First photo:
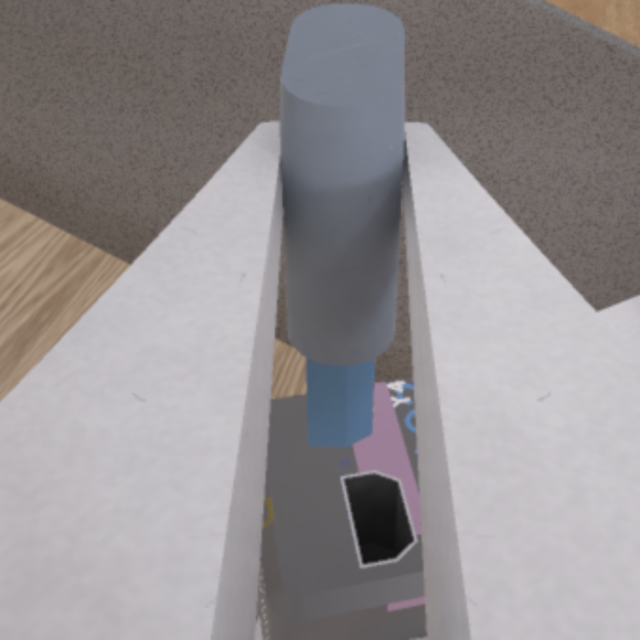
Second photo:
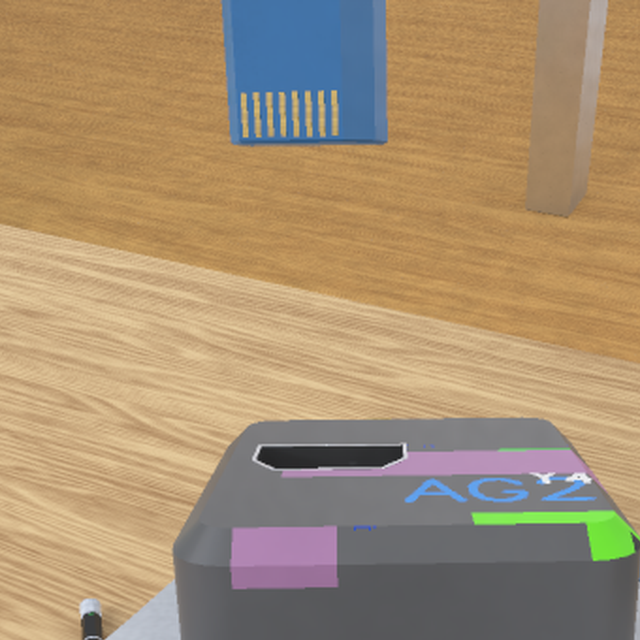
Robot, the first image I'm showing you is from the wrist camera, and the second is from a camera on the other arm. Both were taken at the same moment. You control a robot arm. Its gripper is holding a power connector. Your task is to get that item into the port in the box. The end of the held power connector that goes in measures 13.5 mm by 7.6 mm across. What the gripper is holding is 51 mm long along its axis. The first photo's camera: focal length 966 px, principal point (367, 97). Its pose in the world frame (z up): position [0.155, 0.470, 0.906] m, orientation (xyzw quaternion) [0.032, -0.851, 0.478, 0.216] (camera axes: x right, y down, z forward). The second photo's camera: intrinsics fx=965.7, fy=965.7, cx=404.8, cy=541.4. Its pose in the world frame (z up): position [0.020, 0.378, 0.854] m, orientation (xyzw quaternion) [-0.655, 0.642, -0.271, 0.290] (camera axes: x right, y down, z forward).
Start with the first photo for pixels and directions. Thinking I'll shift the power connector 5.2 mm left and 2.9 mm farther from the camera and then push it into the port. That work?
No. That move goes the wrong way. Twist the power connector 14° counterclockwise, as seen from its tail end. Move the power connector 5.2 mm right and 2.9 mm farther from the camera. Then slide it straight in.
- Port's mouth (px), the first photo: (379, 515)
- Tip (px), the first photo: (342, 402)
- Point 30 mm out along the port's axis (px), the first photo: (385, 371)
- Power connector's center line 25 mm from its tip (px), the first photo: (343, 252)
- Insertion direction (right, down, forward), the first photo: [-0.02, 0.84, 0.55]
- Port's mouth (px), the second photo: (330, 456)
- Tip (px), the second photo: (304, 144)
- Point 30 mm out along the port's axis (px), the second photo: (318, 108)
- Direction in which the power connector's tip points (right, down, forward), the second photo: [0.01, 0.94, 0.35]
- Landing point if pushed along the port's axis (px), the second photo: (316, 441)
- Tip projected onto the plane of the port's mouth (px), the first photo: (342, 533)
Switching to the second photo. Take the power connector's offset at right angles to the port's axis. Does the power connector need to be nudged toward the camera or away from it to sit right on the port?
Toward it
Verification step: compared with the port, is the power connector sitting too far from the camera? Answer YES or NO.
YES
